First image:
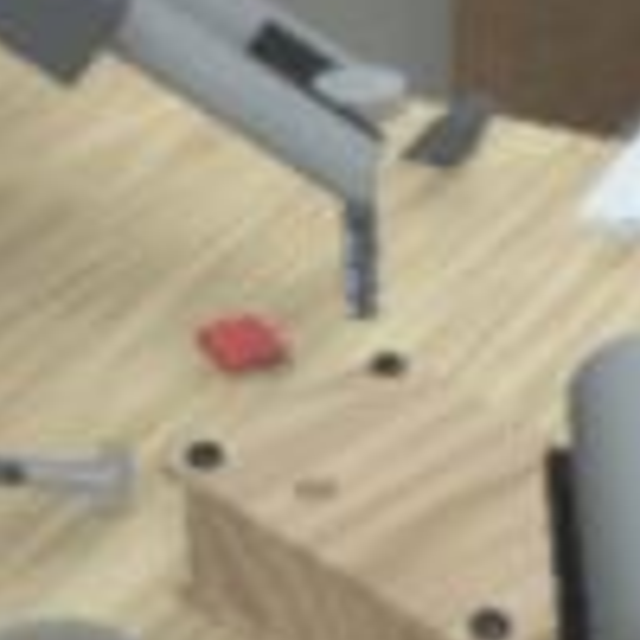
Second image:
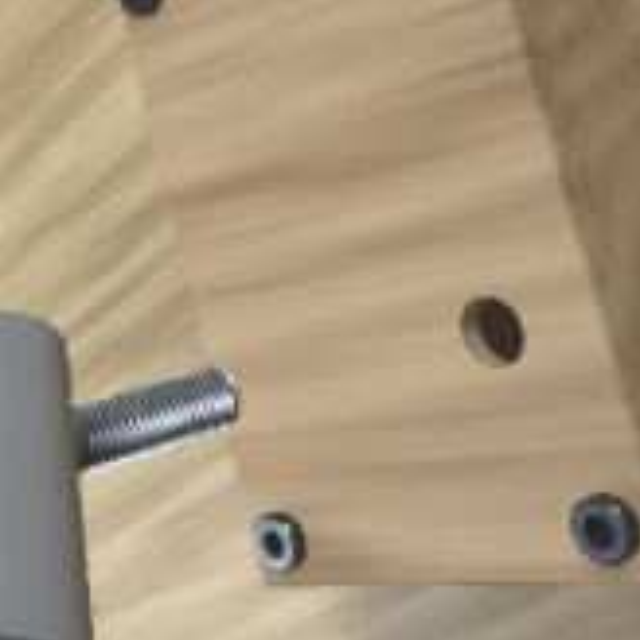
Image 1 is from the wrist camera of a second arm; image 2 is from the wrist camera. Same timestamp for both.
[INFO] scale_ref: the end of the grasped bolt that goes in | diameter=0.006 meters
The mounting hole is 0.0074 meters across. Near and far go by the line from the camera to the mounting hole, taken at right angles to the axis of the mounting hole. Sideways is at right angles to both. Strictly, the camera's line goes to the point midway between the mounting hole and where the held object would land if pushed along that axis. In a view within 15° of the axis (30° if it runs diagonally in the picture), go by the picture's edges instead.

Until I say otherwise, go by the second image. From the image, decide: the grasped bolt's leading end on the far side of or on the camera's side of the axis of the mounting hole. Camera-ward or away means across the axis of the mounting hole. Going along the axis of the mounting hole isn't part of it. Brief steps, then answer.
The second image: leading end at [219, 397], mounting hole at [492, 332]
The first image: leading end at [362, 313], mounting hole at [315, 489]
Let g be the gap along the axis, d the offset away from the second image's camera, and s the offset downward in the second image
s ≈ -2.0 mm
In the second image it looks 25.8 mm out along the axis: 0.6 g + 0.8 d + 0.01 s = 25.8
In the first image it looks 27.8 mm out along the axis: 0.84 g + 0.41 d + 0.37 s = 27.8
Solving: g = 28.7 mm, d = 10.7 mm
Answer: Far side
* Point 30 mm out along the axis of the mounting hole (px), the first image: [309, 329]
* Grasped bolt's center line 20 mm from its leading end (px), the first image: [360, 200]
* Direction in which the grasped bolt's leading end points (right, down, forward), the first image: [0.00, 0.85, 0.53]
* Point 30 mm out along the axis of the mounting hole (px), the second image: [296, 396]
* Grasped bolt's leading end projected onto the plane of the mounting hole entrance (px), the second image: [407, 338]
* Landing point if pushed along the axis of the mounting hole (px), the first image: [365, 466]
